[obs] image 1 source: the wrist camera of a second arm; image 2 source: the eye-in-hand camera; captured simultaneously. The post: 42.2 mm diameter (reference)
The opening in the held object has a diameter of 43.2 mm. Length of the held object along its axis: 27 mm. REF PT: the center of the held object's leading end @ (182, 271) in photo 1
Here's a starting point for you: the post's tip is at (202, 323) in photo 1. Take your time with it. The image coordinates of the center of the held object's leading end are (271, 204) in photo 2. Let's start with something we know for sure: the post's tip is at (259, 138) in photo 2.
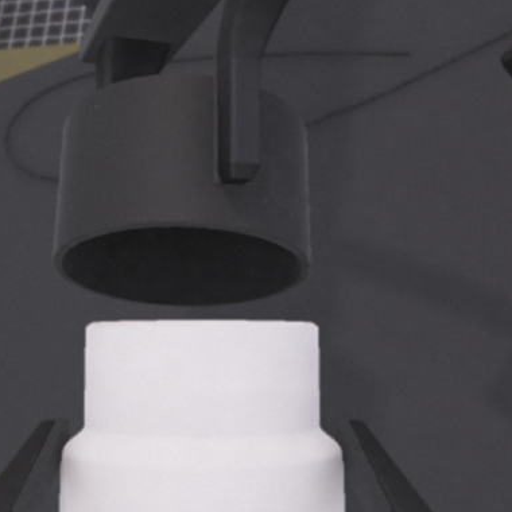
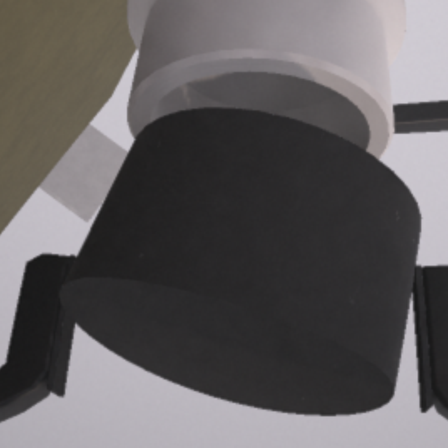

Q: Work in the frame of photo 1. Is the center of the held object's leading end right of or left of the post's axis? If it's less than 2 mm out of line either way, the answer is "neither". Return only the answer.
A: left
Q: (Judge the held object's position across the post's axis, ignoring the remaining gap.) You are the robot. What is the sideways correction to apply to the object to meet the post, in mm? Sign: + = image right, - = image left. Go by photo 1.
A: +4 mm
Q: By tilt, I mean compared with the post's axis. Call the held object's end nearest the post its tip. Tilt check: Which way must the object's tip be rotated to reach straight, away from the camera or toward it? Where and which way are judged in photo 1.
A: The tip must be rotated 13.6° away from the camera.
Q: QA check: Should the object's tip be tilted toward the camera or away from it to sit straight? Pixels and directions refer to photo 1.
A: The tip should be tilted 13.6° away from the camera.
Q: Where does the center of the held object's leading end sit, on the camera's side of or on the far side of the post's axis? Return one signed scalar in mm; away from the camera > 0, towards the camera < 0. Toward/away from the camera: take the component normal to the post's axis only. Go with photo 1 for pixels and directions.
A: -3
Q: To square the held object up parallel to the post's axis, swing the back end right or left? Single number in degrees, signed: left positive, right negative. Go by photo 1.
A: 1.0
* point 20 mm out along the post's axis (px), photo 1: (202, 216)
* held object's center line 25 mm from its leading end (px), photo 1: (185, 147)
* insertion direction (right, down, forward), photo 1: [0.00, 0.99, -0.11]
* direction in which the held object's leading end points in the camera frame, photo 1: [-0.02, 0.94, -0.34]
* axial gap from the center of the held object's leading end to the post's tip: 9 mm
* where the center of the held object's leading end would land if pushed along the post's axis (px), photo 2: (273, 153)
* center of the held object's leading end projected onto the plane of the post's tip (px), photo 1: (181, 323)
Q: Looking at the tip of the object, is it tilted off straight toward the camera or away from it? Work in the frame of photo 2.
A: Away
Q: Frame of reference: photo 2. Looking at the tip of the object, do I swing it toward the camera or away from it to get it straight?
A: Toward
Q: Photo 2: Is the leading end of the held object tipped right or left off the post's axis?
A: right
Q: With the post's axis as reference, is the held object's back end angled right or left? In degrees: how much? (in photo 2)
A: left, 13.0°
